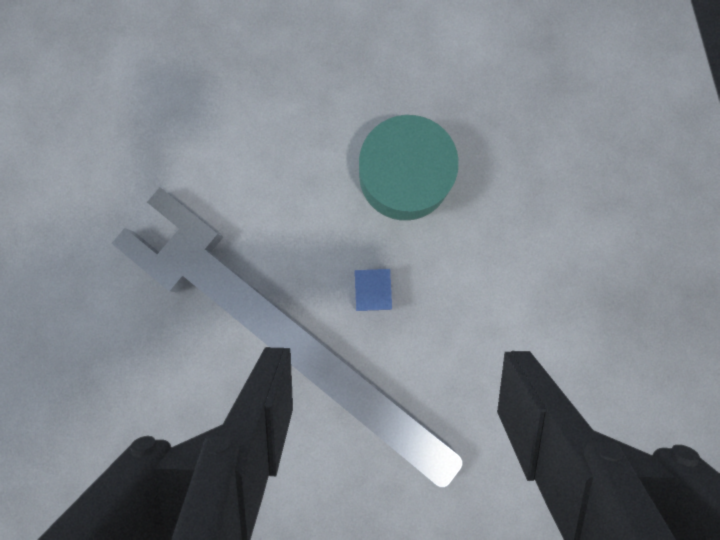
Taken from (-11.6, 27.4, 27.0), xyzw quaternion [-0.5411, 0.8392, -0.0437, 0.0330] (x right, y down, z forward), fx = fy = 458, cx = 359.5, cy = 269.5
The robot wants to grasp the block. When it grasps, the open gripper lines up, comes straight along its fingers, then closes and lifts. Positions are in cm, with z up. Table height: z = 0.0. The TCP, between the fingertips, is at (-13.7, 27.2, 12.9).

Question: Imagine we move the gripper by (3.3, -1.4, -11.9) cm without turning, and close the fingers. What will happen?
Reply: It's held firmly, and lifts cleanly.

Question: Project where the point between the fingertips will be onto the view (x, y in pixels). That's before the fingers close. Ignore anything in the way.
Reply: (379, 288)
